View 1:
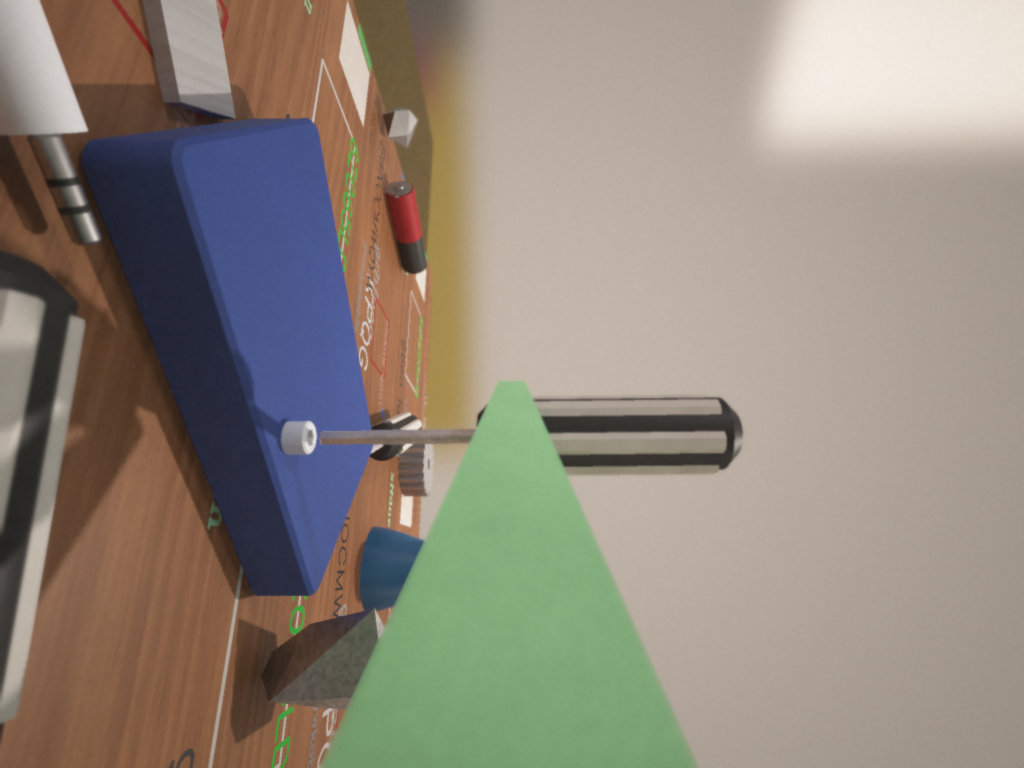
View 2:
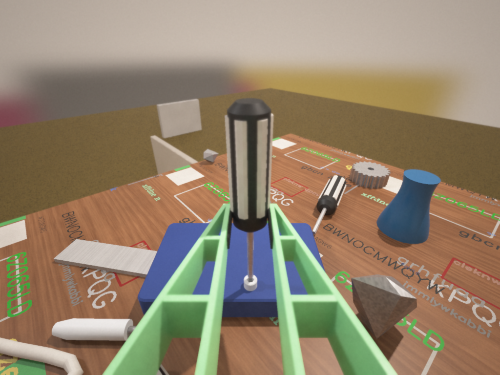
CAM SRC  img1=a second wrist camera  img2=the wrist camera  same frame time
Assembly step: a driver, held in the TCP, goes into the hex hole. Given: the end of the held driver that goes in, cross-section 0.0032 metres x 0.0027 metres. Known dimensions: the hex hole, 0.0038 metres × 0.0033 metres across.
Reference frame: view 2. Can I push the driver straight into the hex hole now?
Yes. It's lined up and straight, so push it straight in.
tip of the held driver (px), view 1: (321, 437)
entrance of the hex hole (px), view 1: (310, 437)
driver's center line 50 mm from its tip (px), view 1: (551, 435)
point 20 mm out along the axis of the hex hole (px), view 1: (402, 437)
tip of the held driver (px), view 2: (250, 276)
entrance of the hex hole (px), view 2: (250, 279)
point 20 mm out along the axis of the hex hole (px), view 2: (250, 251)
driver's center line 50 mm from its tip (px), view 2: (249, 196)
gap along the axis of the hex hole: 2.4 mm
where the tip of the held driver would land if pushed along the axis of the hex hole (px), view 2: (250, 279)
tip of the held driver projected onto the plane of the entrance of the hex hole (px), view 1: (310, 437)
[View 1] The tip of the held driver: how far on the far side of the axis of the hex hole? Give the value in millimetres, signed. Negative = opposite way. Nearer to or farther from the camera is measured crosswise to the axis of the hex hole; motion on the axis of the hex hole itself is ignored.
-0.1
